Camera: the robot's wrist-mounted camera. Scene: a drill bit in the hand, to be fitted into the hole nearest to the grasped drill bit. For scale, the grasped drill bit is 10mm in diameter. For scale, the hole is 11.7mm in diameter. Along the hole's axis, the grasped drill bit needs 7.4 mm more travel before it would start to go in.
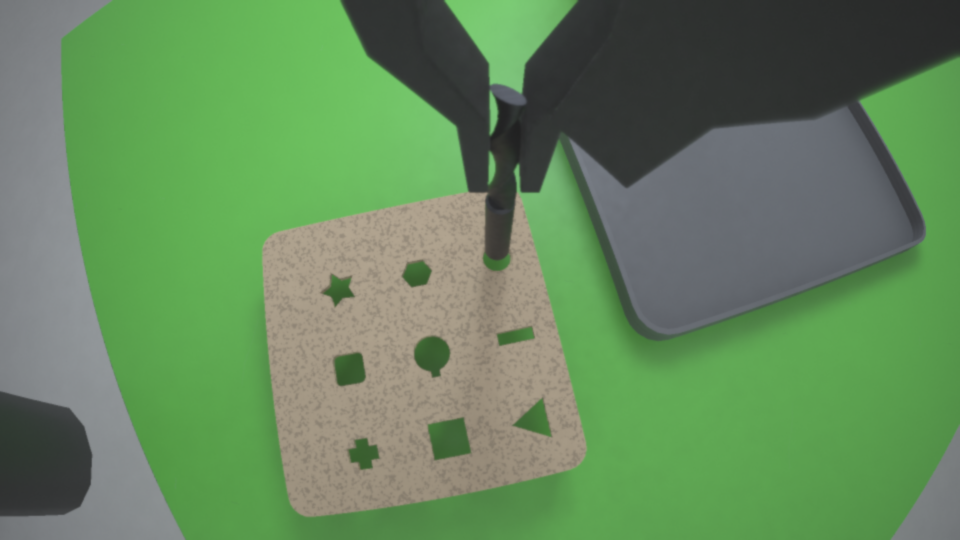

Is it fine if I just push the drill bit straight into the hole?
Yes. It's lined up and straight, so guide it straight in.
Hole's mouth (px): x=496, y=257
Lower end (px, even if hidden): x=496, y=249
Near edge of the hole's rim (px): x=495, y=270
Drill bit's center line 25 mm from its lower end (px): x=498, y=222
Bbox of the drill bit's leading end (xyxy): [487, 240, 506, 259]
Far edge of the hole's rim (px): x=497, y=244
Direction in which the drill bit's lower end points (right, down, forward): [0.00, 0.35, 0.94]
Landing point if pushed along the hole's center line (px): x=496, y=256
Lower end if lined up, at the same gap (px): x=497, y=250
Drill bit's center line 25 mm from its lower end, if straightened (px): x=499, y=222
